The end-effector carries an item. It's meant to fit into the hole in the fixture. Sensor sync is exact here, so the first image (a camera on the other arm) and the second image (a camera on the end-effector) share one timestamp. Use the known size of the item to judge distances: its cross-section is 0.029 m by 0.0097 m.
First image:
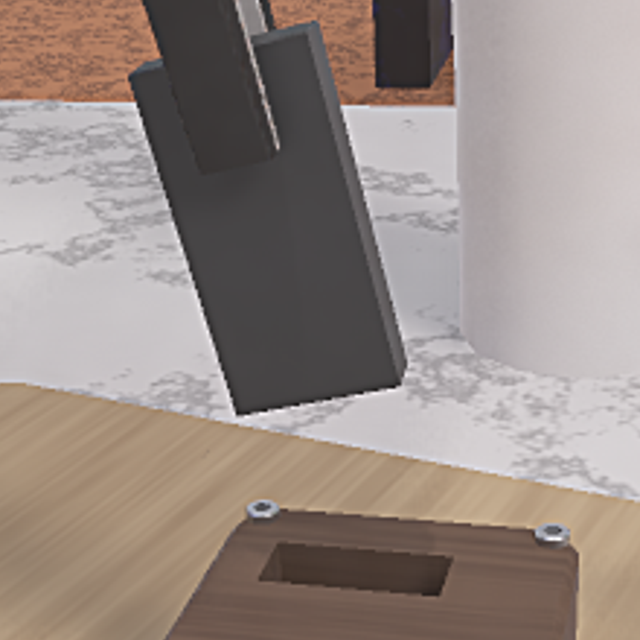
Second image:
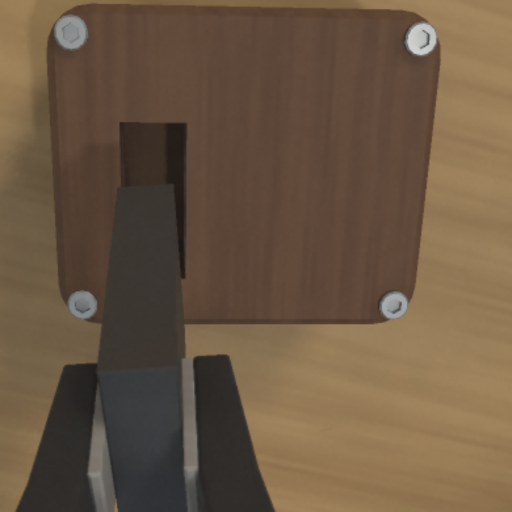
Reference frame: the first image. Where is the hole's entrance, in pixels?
(356, 568)

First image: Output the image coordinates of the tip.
(322, 391)

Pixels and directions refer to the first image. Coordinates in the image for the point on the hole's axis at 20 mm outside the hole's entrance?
(351, 469)

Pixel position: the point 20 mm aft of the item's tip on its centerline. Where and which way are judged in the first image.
(290, 280)

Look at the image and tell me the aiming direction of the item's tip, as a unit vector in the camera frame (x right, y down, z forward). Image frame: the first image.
[0.24, 0.86, 0.45]

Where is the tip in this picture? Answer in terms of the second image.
(152, 261)

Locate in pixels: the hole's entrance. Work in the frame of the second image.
(153, 203)

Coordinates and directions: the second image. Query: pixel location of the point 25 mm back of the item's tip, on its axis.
(151, 332)

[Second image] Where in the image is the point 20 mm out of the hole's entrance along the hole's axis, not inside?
(152, 221)

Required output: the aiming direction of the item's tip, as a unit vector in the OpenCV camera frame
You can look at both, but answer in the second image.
[-0.04, -0.59, 0.81]

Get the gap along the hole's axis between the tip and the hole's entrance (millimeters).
34.6

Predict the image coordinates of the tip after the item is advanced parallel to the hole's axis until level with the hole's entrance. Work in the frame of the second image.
(154, 223)

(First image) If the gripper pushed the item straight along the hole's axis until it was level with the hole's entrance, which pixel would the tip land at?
(332, 566)

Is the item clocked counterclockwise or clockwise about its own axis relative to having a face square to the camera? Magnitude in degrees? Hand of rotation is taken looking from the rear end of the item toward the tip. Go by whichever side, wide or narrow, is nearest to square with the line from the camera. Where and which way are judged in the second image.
6 degrees counterclockwise

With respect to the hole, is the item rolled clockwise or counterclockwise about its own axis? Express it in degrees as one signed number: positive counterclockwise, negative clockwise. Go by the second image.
4

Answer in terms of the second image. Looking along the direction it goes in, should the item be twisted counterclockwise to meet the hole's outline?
No.

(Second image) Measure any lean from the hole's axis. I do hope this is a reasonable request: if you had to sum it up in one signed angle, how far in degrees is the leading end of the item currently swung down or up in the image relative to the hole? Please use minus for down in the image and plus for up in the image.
+13°

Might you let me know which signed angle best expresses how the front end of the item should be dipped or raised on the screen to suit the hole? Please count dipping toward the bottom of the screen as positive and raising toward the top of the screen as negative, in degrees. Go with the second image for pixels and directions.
+13°

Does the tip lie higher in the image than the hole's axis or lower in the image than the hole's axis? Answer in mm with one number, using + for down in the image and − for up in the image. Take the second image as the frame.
4.3

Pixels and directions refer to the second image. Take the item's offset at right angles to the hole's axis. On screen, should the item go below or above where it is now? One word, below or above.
above

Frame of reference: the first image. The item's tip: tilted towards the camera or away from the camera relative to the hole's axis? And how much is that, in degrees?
4 degrees towards

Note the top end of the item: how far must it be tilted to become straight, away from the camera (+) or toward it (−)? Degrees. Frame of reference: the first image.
-4°
